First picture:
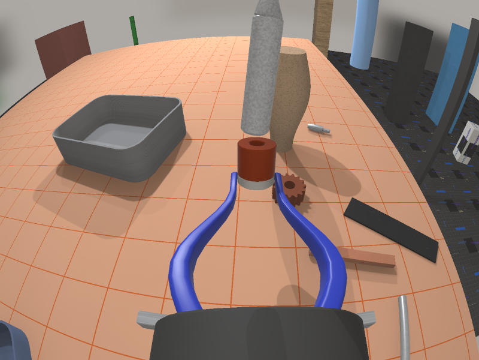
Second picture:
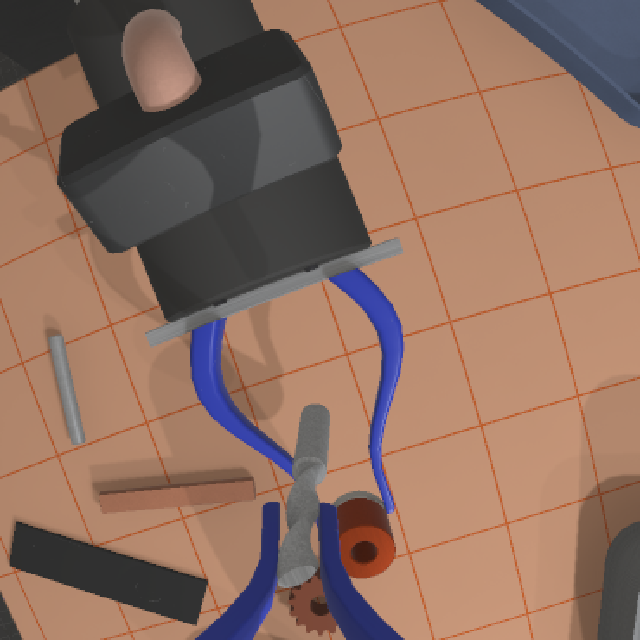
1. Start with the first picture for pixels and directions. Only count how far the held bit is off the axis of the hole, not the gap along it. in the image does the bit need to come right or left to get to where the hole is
right
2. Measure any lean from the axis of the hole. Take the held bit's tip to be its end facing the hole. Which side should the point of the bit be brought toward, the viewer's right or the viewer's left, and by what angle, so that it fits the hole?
The viewer's right, 5°
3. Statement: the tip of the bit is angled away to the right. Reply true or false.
false
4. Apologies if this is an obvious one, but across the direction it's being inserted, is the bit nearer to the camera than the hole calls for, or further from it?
nearer
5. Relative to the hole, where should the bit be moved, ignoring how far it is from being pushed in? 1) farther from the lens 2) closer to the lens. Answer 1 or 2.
1
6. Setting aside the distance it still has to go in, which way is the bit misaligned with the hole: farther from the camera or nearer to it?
Nearer
